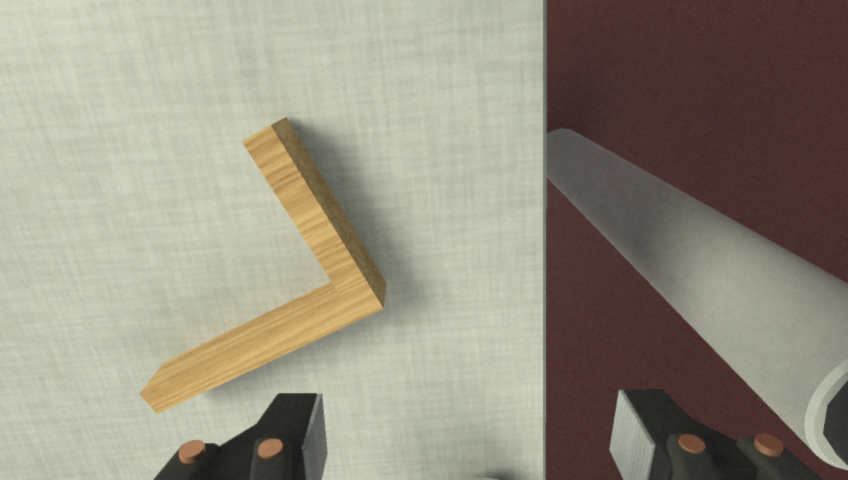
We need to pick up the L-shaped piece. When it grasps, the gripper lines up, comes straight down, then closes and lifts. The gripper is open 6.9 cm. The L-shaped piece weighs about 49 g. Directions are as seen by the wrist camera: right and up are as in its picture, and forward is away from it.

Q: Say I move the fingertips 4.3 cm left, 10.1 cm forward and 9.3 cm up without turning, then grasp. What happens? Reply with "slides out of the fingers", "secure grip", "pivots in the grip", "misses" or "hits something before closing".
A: hits something before closing

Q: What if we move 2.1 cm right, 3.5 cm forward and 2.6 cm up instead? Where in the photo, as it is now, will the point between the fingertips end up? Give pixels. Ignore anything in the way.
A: (528, 297)

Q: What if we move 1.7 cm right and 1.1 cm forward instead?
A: (529, 406)

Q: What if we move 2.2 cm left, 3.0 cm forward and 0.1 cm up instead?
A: (387, 382)
